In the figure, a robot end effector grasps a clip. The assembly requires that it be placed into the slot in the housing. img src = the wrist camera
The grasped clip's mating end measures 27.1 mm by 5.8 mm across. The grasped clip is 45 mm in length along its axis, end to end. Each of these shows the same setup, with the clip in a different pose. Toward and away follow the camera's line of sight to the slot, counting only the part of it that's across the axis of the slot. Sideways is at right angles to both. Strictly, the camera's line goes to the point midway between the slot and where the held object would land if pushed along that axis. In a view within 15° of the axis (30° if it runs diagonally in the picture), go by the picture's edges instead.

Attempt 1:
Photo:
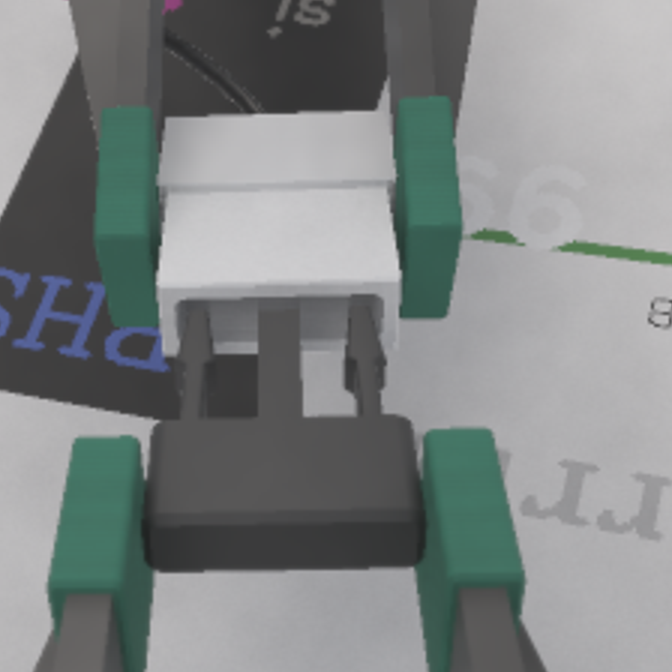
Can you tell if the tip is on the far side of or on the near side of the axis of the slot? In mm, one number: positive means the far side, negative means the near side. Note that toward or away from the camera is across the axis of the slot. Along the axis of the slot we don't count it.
0

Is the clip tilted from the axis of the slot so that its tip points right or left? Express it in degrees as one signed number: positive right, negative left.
0

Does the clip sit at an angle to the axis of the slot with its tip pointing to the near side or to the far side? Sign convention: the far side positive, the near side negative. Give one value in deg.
0
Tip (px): (279, 326)

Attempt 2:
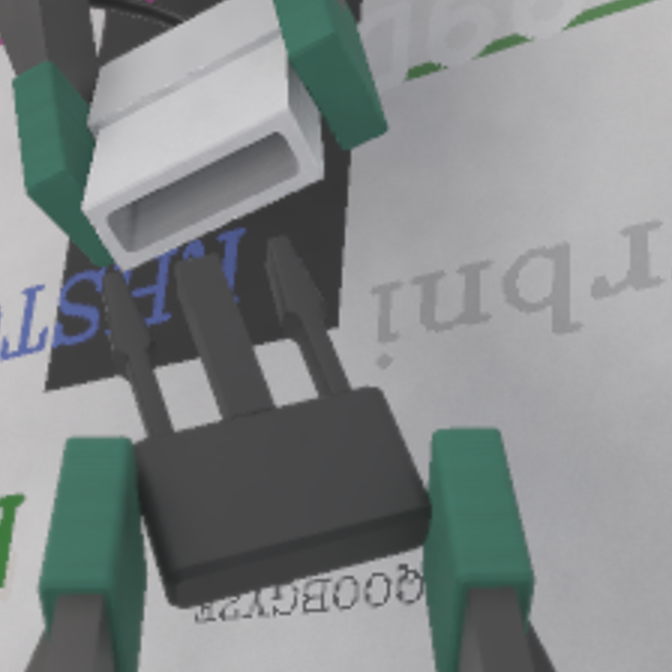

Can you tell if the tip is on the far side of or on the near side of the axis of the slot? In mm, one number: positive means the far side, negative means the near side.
0

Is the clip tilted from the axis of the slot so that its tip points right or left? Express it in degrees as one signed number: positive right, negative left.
-19

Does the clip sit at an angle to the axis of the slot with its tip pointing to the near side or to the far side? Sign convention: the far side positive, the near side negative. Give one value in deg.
-17
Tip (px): (195, 270)

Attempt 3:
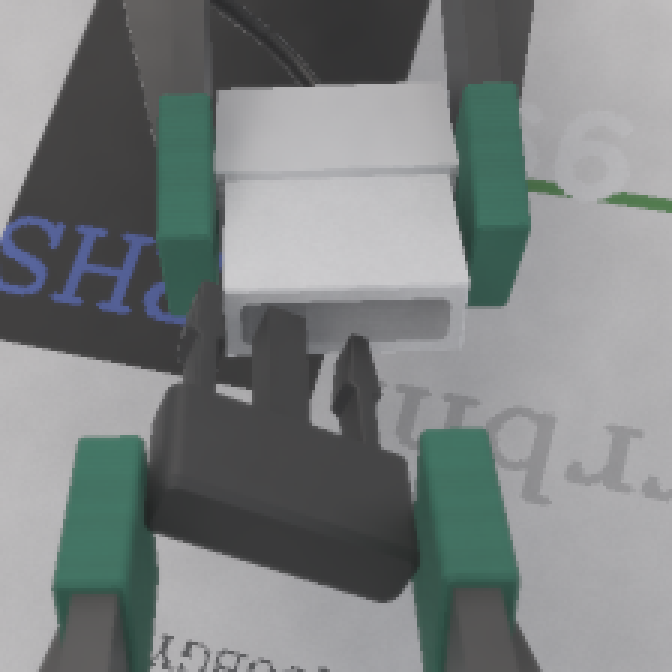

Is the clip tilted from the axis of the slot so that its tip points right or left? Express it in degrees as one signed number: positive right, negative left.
0

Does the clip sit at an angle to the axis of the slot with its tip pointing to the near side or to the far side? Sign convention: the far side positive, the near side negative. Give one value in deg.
6
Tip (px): (278, 326)

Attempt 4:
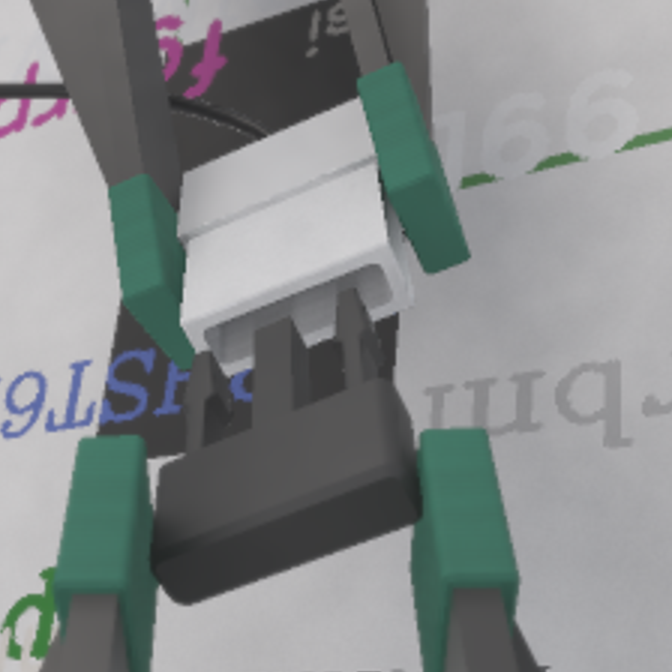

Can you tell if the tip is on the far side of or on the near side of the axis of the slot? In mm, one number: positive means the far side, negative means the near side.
-5

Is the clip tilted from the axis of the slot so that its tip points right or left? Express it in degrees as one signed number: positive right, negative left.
0

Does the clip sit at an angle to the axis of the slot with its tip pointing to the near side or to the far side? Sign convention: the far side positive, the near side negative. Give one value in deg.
2
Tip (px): (281, 338)

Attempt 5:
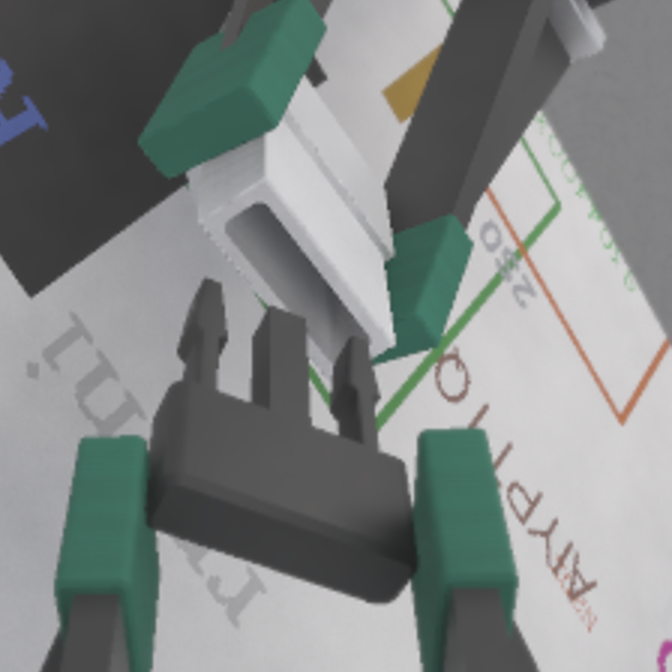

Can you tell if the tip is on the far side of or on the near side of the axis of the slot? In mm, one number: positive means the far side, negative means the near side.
0

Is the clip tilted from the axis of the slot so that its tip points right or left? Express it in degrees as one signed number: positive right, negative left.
0

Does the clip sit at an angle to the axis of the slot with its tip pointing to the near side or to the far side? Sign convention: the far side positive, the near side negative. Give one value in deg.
0
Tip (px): (278, 326)

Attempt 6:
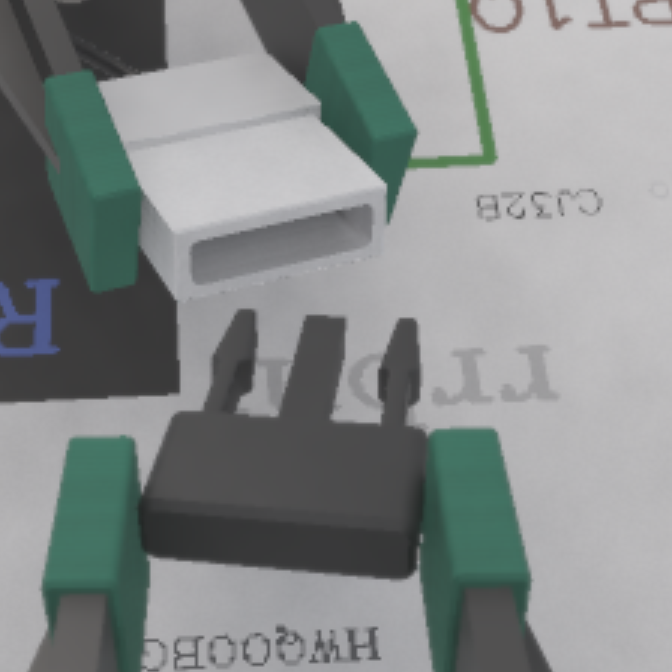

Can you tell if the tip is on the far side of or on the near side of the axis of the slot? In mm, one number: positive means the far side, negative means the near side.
2

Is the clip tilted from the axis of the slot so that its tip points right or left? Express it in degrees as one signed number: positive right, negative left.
25

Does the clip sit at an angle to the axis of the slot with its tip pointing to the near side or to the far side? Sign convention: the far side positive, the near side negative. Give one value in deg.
20
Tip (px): (326, 332)

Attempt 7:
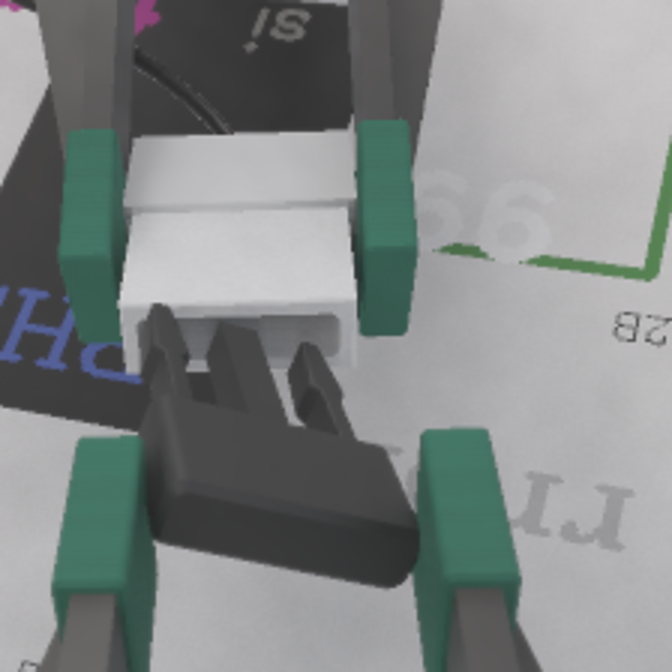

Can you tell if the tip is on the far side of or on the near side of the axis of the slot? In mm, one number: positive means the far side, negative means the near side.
-2

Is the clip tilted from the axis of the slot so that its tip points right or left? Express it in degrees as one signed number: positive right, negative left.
-10

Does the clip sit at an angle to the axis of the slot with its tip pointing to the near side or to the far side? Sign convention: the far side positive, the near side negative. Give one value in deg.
4
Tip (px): (230, 342)

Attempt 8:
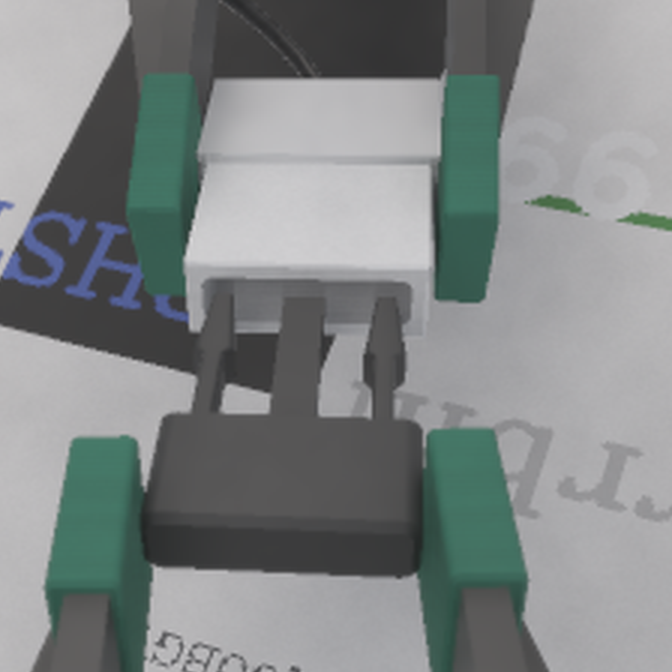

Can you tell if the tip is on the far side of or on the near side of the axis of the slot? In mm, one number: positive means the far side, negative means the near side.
0

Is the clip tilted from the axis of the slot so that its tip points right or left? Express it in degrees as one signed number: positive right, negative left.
0

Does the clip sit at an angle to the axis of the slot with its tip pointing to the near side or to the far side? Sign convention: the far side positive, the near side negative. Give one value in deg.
0
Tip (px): (304, 313)
